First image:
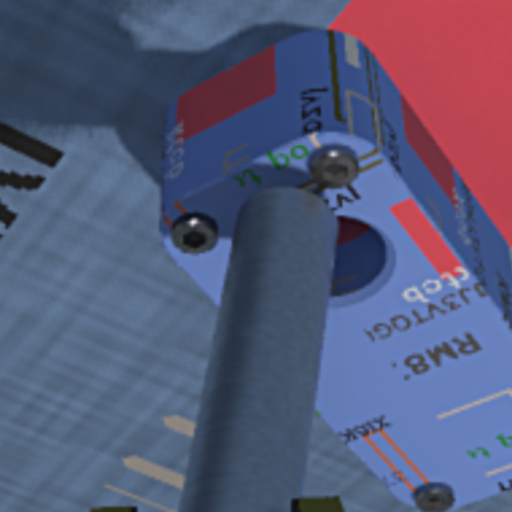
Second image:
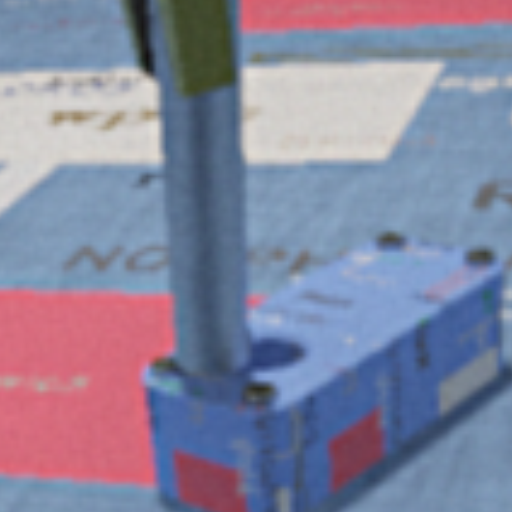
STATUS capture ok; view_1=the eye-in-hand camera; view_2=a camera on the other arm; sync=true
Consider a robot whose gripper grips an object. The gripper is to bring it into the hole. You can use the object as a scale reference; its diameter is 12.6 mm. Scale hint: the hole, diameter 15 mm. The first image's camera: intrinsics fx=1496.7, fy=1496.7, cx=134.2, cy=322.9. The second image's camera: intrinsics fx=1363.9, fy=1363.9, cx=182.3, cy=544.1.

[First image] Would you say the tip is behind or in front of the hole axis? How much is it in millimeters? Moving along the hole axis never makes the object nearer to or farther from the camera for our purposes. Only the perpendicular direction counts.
in front, 10.9 mm
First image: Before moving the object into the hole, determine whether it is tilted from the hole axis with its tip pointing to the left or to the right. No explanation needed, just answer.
right
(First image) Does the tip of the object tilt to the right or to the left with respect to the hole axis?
right
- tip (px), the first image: (287, 225)
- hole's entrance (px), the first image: (329, 263)
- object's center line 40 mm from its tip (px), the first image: (244, 482)
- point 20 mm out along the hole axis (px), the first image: (338, 379)
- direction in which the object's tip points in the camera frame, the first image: [0.18, -0.73, 0.66]
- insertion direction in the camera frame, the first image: [0.04, -0.73, 0.68]
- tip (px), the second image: (212, 354)
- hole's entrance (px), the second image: (262, 350)
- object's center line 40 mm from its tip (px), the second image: (201, 122)
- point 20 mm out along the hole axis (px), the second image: (254, 239)
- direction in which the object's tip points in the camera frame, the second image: [0.06, 0.77, 0.64]
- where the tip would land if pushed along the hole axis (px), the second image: (214, 376)
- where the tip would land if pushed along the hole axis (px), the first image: (286, 204)
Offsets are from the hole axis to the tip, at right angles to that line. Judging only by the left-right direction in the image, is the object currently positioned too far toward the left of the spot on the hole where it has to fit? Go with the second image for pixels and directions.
Yes
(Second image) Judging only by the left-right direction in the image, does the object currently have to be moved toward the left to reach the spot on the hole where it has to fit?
No
